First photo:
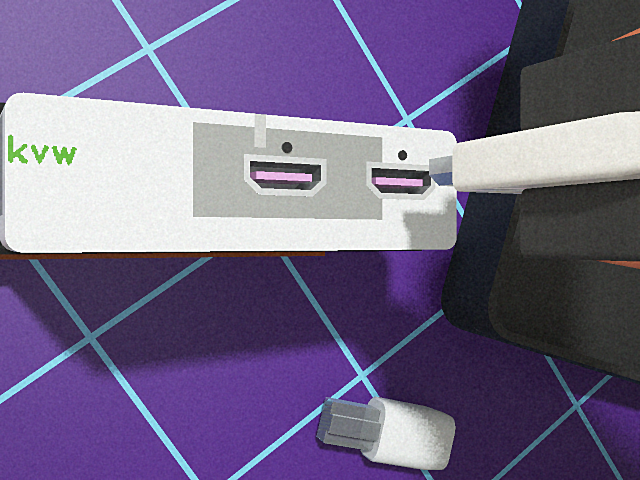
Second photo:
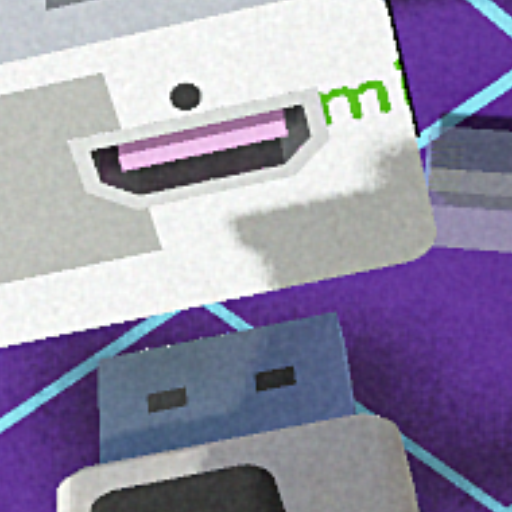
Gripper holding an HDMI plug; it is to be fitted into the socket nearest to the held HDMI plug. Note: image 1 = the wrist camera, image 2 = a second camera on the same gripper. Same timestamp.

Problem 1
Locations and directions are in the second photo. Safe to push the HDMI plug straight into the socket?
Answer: Yes. It's lined up and straight, so push it straight in.
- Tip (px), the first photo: (460, 174)
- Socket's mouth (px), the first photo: (401, 181)
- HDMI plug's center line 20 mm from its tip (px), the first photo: (545, 163)
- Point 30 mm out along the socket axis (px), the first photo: (508, 167)
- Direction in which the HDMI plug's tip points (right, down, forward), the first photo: [-0.46, 0.00, 0.89]
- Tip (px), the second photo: (224, 358)
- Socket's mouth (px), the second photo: (203, 153)
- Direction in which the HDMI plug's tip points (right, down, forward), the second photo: [-0.03, -0.57, 0.82]
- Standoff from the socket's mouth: 18.0 mm
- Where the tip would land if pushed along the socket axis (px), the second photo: (203, 154)
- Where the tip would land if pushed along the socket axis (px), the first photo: (401, 181)
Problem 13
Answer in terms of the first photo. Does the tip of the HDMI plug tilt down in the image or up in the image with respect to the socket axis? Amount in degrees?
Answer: 0 degrees
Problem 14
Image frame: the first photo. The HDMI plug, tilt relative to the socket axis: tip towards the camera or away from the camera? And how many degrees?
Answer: 0 degrees
